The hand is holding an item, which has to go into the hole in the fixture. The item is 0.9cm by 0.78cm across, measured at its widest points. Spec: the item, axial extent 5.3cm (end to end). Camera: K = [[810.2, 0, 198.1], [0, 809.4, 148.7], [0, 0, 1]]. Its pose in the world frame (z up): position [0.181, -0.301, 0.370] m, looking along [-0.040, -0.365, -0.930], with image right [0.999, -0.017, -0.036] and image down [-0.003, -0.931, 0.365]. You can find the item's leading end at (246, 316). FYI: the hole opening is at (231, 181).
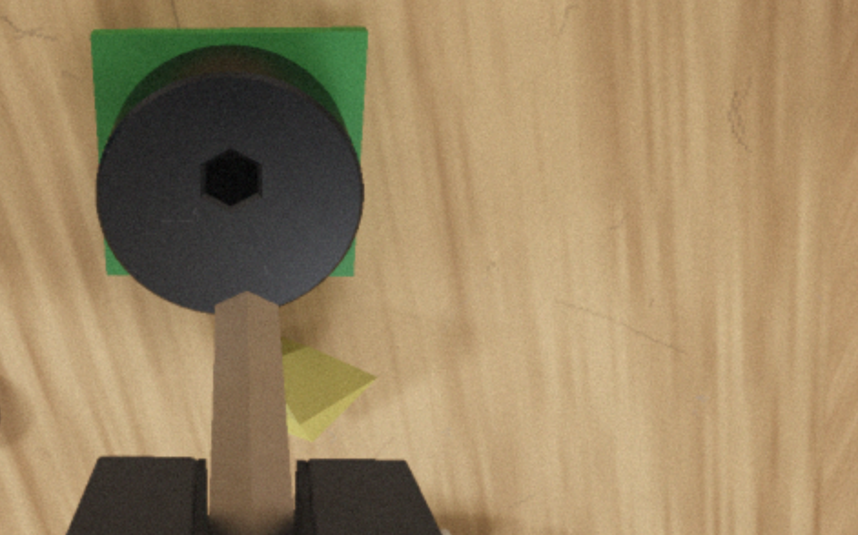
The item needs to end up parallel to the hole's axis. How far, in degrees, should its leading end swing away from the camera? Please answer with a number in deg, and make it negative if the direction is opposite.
+6.6

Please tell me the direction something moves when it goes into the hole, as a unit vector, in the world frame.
[0.00, 0.00, -1.00]

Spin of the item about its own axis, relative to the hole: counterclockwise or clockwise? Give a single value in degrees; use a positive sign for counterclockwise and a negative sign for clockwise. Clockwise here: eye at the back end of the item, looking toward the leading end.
0.0

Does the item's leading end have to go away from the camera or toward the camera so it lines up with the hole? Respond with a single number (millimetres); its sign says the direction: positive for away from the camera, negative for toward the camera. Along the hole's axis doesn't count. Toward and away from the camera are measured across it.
-4.0

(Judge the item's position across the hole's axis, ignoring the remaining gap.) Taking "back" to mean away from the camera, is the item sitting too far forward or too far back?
too far back

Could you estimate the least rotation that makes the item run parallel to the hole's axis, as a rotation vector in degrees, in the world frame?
[-7, 0, 0]

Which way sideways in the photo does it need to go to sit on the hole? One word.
left

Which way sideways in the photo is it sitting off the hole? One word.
right

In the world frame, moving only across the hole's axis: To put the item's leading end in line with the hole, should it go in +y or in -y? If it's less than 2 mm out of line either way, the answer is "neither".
+y

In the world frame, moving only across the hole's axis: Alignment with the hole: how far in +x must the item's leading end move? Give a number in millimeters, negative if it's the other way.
-1.9
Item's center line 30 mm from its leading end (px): (251, 526)
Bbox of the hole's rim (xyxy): [204, 154, 257, 207]
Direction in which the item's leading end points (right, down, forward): [0.04, -0.47, 0.88]
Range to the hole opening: 13.1 cm
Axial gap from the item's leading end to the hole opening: 33.2 mm
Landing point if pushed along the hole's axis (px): (242, 203)
